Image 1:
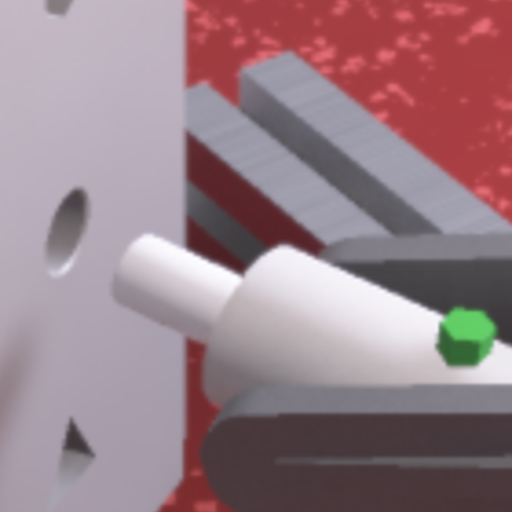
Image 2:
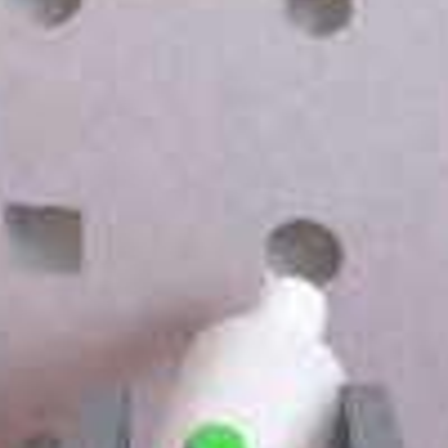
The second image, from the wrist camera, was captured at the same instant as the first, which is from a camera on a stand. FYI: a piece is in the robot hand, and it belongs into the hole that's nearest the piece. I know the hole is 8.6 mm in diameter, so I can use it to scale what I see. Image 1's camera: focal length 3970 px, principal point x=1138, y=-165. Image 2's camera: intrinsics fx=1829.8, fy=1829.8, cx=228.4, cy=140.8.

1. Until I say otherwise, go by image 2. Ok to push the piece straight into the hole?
No. Swing the piece's rear end 9 degrees right and 5 degrees towards the camera, pivoting on its leading end. Shift the piece 0.7 mm right and 1.9 mm towards the camera. Then guide it straight in.
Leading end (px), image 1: x=133, y=268
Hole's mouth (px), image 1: x=67, y=231
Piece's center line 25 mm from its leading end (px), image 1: x=342, y=367
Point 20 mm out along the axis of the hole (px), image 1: x=250, y=279
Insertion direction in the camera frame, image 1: [-0.96, -0.22, 0.16]
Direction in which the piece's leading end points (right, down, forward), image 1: [-0.90, -0.37, 0.25]
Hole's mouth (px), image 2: x=302, y=257
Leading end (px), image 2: x=291, y=305
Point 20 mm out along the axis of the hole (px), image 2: x=295, y=352
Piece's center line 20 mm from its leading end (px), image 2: x=252, y=420
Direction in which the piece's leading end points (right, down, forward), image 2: [0.22, -0.49, 0.84]
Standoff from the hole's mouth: 7.6 mm
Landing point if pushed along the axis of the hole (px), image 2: x=294, y=271
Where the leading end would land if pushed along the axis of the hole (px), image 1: x=64, y=250
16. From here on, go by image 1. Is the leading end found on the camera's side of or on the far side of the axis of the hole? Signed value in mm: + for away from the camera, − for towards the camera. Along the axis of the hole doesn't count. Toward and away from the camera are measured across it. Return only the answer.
0.6
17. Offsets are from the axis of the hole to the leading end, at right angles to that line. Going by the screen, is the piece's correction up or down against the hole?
The correction is up on the screen.
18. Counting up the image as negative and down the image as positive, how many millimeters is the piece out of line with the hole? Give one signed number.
+1.9 mm
